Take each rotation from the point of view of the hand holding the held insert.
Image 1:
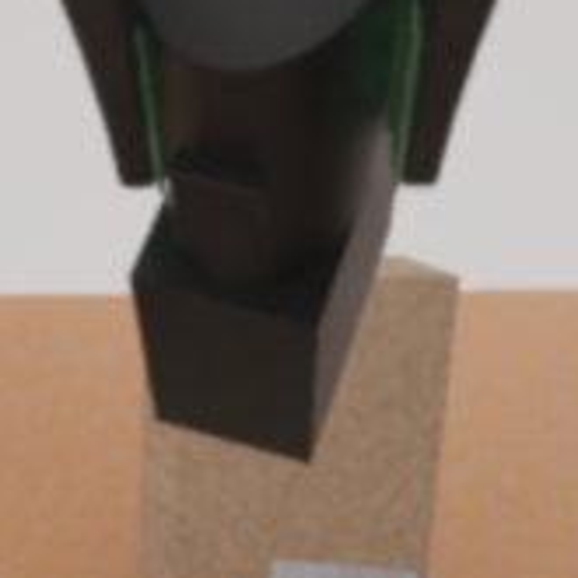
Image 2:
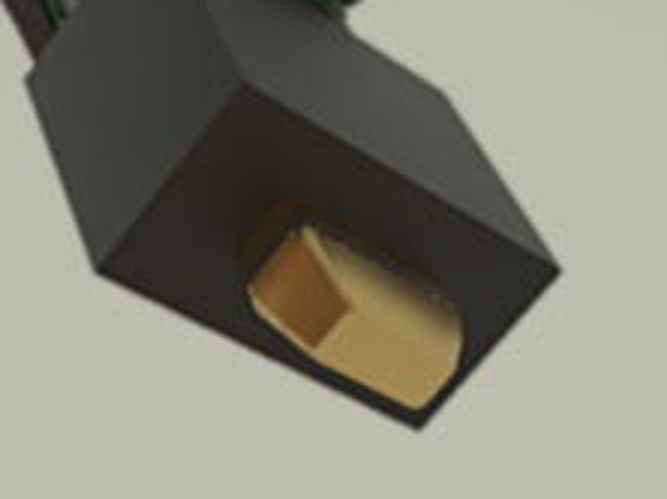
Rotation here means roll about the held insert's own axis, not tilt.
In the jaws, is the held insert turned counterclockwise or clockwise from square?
Clockwise
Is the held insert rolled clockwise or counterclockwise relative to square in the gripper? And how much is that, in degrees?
18° clockwise
